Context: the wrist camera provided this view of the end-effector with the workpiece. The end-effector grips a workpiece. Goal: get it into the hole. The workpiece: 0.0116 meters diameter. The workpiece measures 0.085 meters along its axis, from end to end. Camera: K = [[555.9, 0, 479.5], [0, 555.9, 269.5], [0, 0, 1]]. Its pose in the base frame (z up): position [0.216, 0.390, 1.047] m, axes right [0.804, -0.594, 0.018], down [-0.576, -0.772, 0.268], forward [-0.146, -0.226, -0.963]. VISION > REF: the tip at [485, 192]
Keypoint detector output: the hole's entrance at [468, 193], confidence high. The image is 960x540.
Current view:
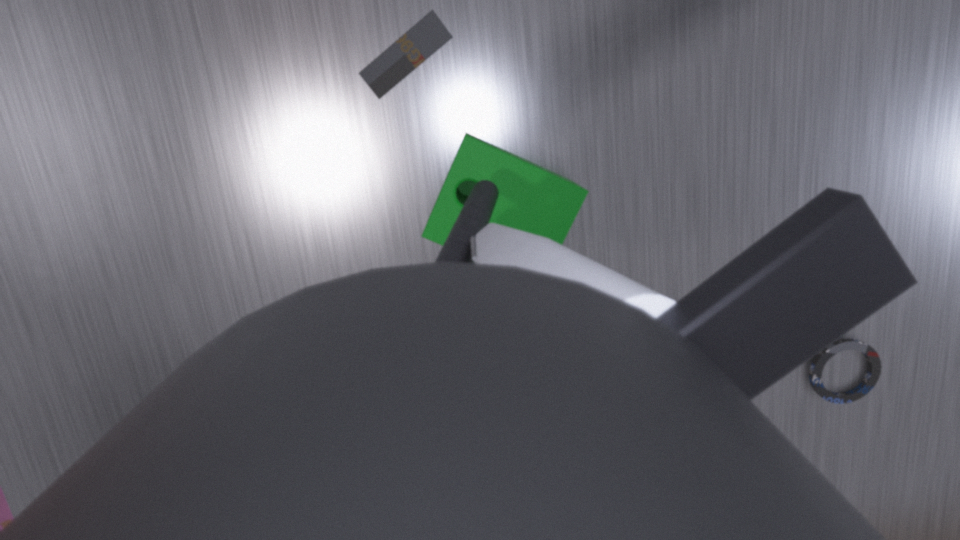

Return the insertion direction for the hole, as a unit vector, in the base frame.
[0.00, 0.00, -1.00]
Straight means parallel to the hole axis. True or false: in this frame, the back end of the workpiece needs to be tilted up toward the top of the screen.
True
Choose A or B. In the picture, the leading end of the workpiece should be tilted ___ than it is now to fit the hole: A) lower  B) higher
A
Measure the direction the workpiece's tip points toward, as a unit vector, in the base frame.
[0.23, 0.04, -0.97]
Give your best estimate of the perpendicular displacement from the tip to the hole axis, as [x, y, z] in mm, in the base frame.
[-8.4, 0.9, 0.0]
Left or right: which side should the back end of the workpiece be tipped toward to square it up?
Right
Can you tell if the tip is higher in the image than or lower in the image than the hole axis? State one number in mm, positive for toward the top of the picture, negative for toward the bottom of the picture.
4.2
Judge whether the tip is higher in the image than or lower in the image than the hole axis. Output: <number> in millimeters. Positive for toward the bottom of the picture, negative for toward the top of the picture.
-4.2
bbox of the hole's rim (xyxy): [455, 180, 481, 206]
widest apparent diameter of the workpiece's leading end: 24 px
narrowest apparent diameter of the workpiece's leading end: 23 px
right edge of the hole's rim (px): [481, 193]
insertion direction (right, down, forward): [-0.02, -0.27, 0.96]
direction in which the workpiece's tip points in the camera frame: [0.14, -0.43, 0.89]
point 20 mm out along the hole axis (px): [468, 199]
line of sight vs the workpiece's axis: 19°
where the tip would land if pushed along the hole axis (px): [483, 184]
